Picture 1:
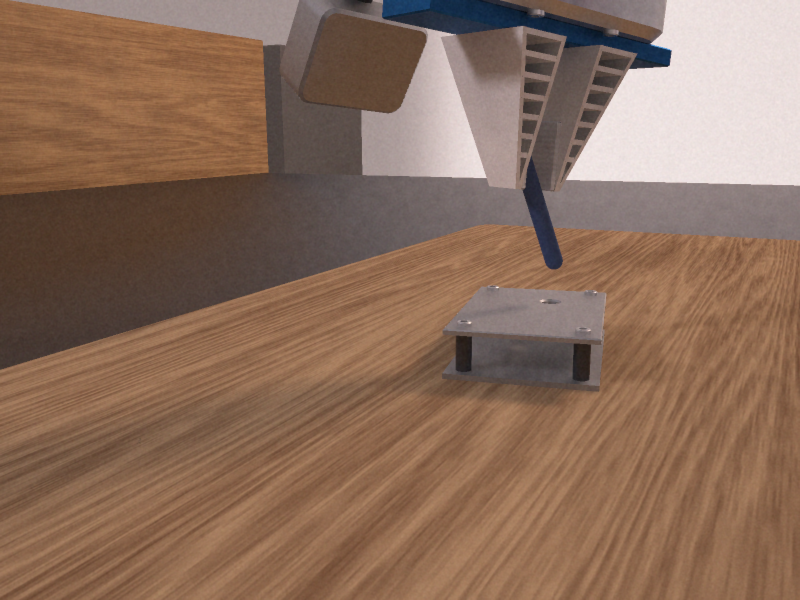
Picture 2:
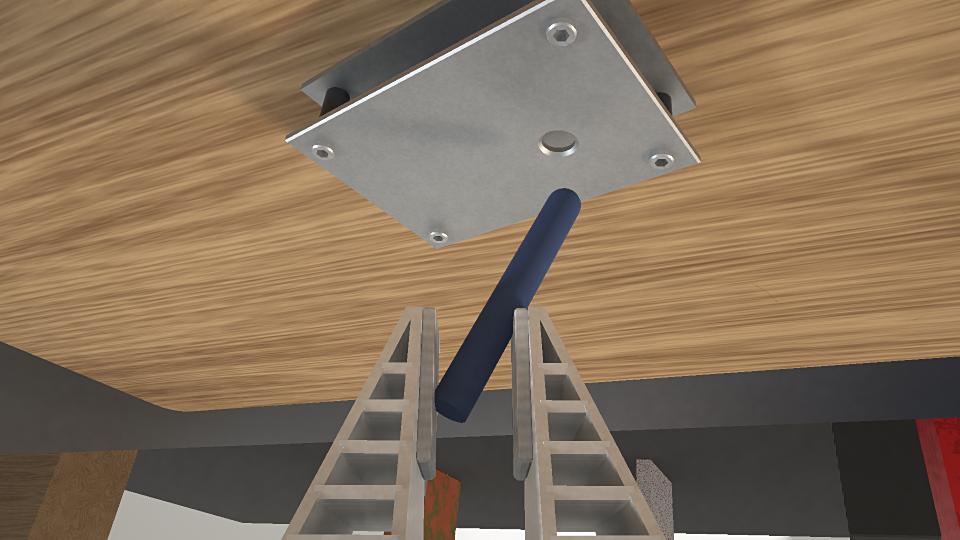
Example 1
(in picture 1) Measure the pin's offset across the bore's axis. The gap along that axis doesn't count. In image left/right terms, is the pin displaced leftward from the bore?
No
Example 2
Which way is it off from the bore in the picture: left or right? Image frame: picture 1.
Right
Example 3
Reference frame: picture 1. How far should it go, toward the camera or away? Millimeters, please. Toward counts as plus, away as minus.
+2.0 mm
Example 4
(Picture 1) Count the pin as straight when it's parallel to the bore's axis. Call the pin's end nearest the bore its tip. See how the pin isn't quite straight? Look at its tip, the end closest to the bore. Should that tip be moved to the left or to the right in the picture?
Left
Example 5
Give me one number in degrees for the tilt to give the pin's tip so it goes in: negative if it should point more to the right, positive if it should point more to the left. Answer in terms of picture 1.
+17.4°
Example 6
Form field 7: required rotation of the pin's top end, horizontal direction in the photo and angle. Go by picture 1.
Right, 17.4°
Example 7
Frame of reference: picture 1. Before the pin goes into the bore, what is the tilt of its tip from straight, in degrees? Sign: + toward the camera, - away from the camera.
-13.6°
